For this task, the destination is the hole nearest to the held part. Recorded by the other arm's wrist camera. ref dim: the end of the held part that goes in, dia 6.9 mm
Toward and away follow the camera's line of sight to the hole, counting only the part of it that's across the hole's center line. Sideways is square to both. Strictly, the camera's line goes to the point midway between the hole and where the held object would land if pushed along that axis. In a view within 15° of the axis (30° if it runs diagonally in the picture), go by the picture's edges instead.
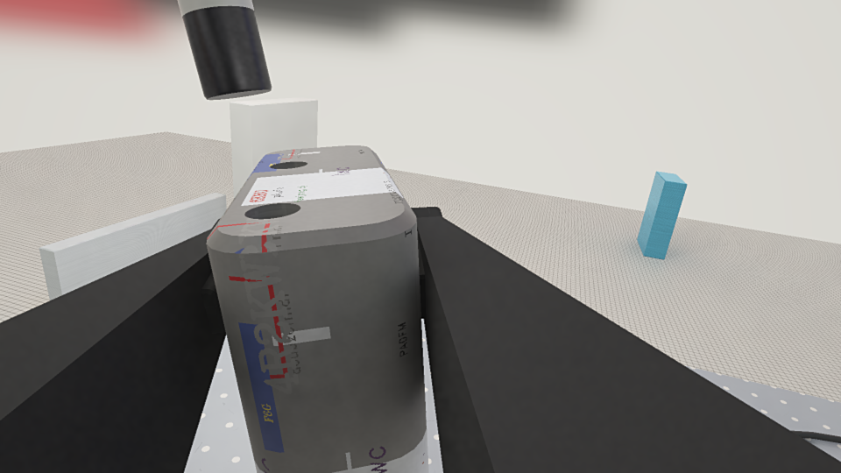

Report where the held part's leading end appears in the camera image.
(239, 95)

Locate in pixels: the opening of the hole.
(273, 210)

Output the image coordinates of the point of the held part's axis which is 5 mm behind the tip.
(226, 44)

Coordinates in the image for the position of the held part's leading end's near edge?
(238, 92)

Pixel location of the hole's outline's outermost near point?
(274, 218)

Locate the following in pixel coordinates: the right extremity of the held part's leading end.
(272, 90)

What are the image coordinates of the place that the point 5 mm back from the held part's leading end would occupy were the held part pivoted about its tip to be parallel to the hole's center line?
(230, 43)

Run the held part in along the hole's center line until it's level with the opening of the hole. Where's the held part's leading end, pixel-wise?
(263, 233)

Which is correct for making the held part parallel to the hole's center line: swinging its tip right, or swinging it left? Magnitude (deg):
left, 5°

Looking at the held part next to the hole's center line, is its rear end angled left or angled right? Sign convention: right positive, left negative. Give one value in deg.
-5

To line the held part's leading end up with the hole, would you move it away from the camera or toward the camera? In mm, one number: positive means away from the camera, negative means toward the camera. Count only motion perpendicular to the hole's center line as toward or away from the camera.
9

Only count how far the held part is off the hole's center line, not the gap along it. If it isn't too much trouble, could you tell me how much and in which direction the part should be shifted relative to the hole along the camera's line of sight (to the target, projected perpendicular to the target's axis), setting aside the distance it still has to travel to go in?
9 mm away from the camera

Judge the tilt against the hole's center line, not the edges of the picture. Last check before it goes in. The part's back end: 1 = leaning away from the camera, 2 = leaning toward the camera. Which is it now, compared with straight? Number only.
1

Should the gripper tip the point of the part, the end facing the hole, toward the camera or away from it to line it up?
Away from it
